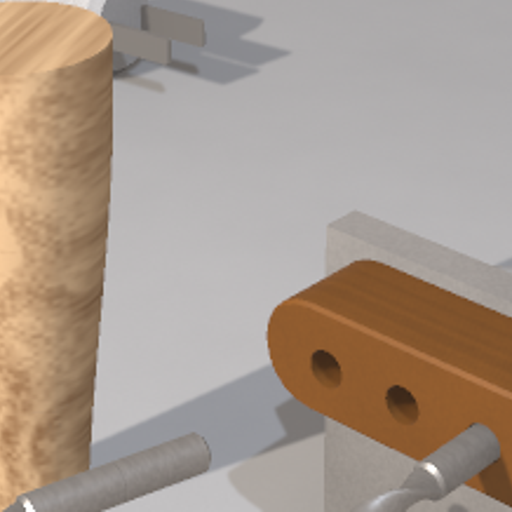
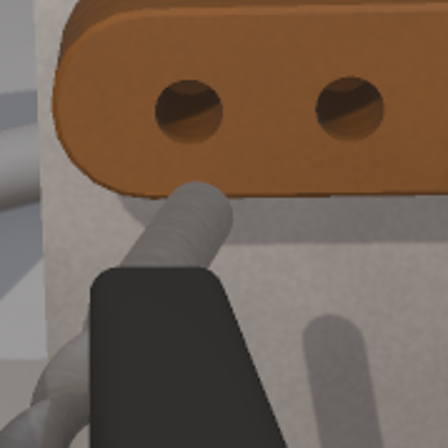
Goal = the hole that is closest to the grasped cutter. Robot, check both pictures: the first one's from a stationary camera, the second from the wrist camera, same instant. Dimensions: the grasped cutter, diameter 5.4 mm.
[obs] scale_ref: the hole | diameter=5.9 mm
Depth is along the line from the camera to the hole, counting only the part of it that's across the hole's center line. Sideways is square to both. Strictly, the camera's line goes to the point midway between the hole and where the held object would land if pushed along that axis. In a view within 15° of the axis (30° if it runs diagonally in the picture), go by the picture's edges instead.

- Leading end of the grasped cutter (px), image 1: [201, 451]
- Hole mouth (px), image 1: [326, 369]
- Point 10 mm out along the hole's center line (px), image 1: [278, 398]
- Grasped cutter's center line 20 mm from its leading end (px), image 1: [69, 500]
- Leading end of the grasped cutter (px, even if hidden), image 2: [199, 213]
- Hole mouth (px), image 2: [188, 112]
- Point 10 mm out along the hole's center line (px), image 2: [188, 148]
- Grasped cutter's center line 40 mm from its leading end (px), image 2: [77, 397]
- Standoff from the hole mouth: 2.58 cm
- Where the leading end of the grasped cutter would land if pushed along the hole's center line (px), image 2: [199, 113]
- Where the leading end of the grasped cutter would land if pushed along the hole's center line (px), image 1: [330, 372]
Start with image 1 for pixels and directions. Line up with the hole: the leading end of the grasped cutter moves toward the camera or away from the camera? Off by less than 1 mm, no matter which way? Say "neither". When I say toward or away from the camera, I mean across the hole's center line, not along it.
neither
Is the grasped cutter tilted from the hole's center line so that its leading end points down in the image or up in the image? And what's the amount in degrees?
Down, 10°
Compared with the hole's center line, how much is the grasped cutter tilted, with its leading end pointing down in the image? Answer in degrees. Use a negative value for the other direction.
10
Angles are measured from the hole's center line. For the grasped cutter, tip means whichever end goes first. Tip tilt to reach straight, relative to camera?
6° away from the camera.
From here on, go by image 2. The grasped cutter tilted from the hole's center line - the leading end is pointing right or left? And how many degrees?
Right, 11°
